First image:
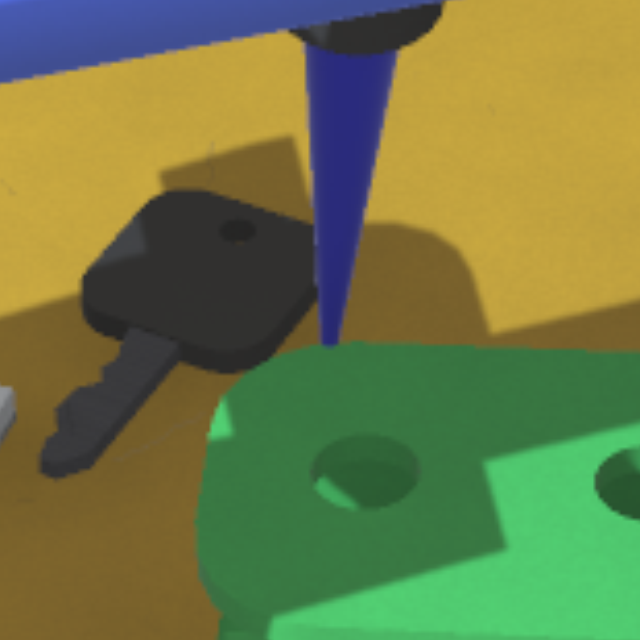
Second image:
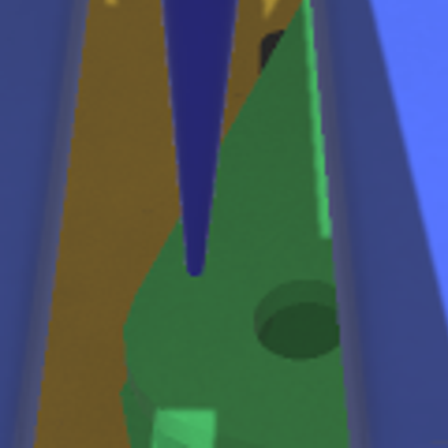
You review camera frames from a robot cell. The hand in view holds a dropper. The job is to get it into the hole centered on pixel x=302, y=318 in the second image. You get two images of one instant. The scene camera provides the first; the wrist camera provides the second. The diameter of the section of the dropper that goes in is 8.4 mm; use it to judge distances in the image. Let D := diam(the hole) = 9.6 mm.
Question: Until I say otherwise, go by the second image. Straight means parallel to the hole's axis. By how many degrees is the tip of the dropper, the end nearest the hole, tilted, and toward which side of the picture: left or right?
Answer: 8° to the left
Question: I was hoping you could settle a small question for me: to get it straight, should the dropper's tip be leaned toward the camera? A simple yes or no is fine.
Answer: No
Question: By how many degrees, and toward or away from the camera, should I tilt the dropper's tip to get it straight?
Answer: 2 degrees, away from the camera.
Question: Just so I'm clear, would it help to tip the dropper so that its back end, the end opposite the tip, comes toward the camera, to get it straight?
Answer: Yes
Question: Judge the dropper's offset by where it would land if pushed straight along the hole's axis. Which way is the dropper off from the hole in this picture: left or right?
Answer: left
